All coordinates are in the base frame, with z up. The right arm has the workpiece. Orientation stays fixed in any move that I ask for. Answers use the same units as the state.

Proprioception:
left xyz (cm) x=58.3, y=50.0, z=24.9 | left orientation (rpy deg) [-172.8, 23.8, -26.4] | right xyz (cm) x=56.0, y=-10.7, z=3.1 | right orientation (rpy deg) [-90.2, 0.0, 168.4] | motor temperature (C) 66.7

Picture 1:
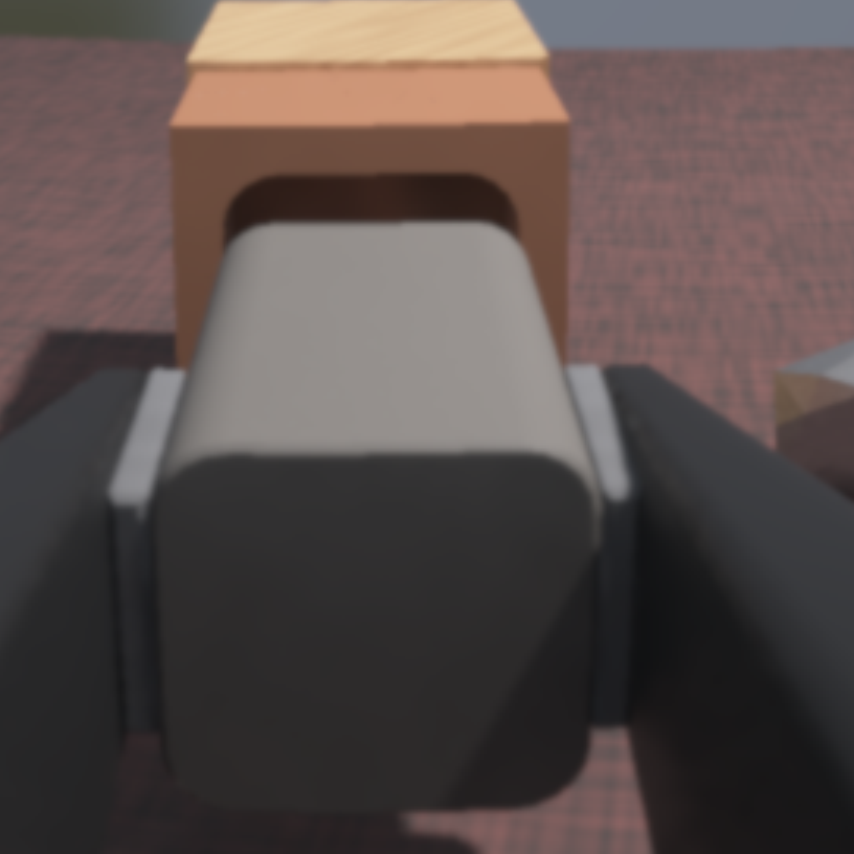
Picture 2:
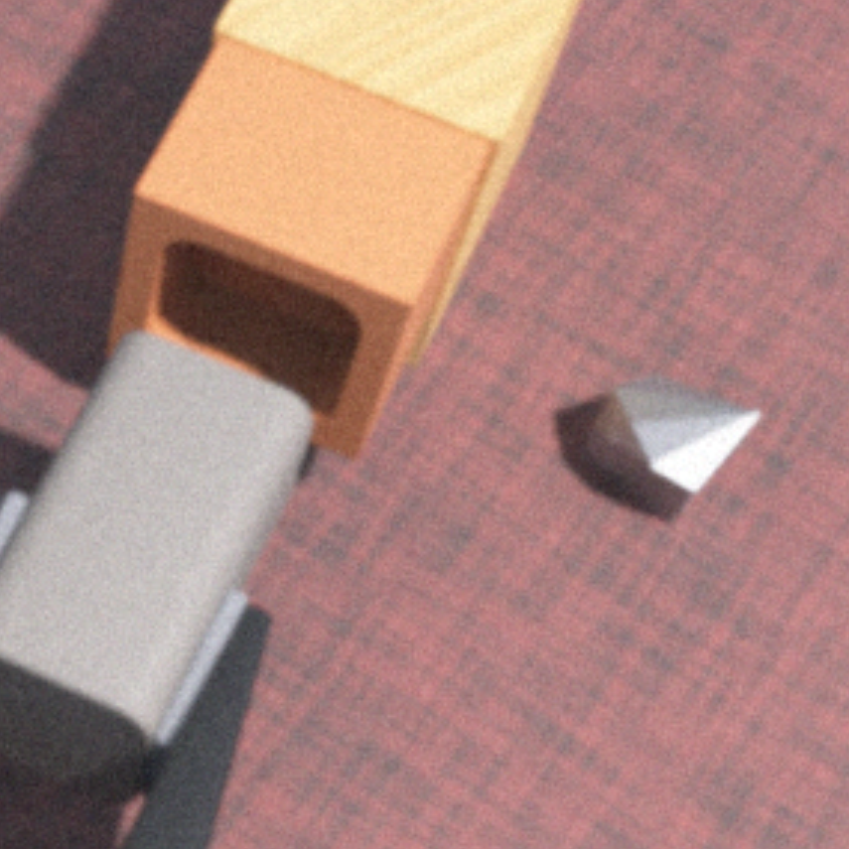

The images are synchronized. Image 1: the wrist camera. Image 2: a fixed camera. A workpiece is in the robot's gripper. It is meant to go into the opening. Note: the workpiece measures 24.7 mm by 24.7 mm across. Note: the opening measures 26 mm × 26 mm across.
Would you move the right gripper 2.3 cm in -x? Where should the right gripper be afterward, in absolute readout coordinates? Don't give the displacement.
x=53.7, y=-10.7, z=3.1

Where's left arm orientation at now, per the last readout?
[-172.8, 23.8, -26.4]
